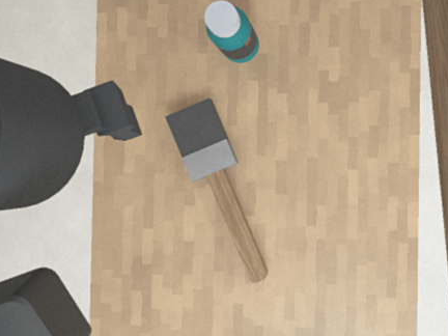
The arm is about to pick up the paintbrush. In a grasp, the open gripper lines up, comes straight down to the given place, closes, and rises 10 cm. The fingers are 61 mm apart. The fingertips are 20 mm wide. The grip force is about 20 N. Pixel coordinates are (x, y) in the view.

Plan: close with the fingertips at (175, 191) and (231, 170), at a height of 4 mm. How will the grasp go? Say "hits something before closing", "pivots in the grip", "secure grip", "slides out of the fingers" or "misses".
hits something before closing
